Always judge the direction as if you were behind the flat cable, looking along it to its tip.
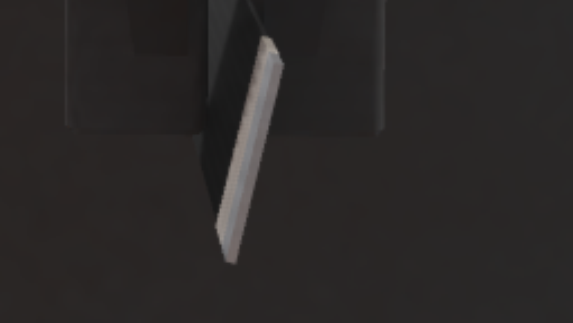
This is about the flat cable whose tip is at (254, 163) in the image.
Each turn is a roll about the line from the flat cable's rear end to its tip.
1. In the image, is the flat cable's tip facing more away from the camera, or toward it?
Toward

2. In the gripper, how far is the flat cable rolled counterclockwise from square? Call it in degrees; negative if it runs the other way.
13

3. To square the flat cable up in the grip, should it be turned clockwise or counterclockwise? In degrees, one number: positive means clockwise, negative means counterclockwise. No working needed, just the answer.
13
